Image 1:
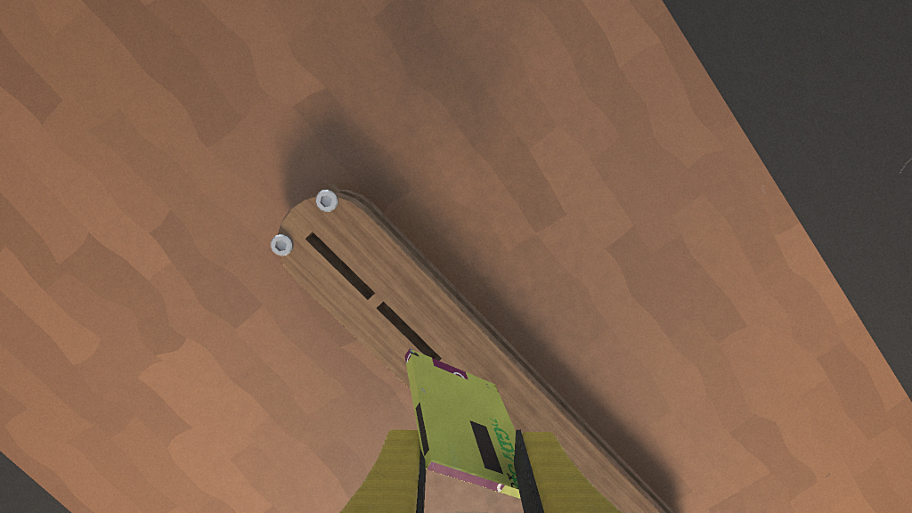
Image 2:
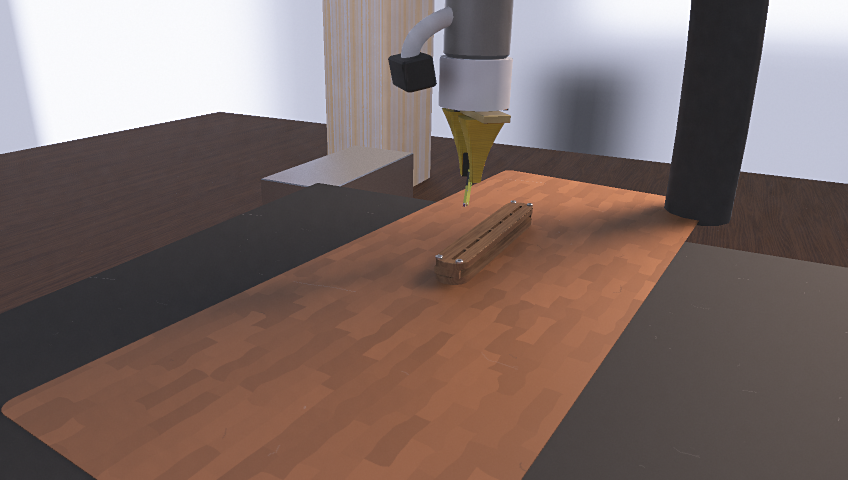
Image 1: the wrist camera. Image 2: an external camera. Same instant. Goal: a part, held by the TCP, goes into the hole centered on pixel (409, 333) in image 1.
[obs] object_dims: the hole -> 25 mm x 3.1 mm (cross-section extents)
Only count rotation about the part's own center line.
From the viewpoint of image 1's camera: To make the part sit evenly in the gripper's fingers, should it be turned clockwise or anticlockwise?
Anticlockwise
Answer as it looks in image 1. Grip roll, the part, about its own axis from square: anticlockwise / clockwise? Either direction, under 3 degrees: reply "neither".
Clockwise
